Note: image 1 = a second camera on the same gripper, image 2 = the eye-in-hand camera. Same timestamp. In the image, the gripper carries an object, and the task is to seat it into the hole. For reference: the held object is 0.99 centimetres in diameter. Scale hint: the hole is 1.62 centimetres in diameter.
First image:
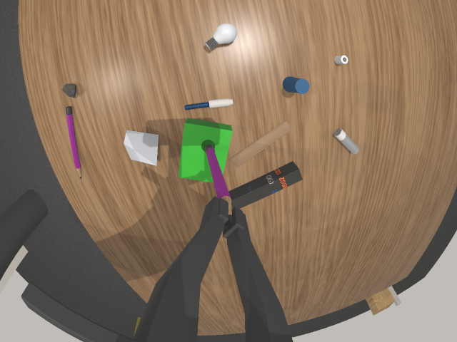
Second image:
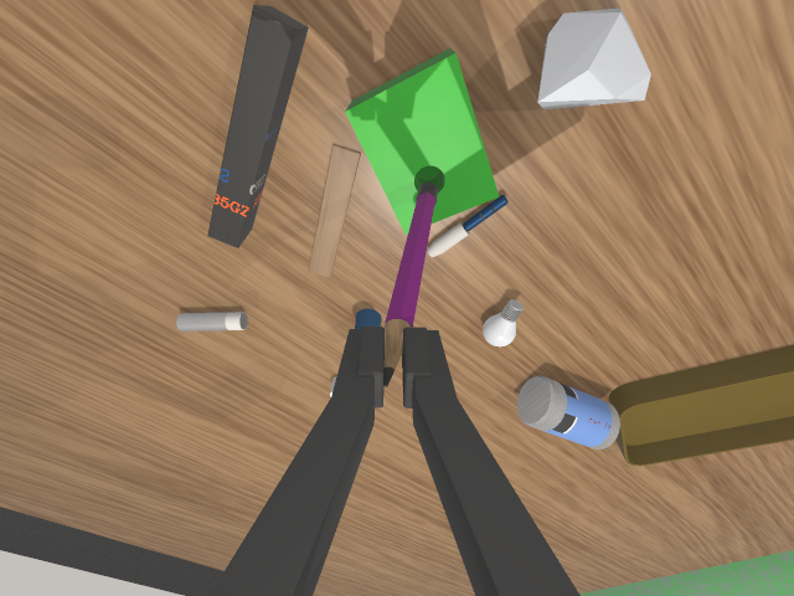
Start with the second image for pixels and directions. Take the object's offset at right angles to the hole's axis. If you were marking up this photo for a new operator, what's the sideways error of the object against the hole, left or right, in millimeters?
Left, 1 mm
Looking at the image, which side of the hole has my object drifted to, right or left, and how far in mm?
Left, 1 mm
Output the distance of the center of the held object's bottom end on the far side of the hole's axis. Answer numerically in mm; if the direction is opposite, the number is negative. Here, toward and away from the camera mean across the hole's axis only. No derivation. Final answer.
+2
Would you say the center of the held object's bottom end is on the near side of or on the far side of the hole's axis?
Far side
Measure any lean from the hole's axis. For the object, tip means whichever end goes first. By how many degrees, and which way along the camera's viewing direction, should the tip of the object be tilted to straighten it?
2° away from the camera
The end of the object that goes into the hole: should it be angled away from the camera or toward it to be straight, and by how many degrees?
Away from the camera, 2°
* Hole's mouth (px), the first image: (208, 146)
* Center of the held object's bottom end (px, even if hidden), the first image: (209, 148)
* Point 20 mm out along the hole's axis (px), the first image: (207, 152)
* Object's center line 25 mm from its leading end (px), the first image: (212, 157)
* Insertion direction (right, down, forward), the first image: [-0.03, -0.44, 0.90]
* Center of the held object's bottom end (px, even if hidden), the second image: (428, 190)
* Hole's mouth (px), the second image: (429, 181)
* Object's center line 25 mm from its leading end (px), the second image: (423, 214)
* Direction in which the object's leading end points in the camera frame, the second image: [0.17, -0.65, 0.74]
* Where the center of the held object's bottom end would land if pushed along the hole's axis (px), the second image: (427, 184)
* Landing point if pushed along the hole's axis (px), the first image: (209, 145)
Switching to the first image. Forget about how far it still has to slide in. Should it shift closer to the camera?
No
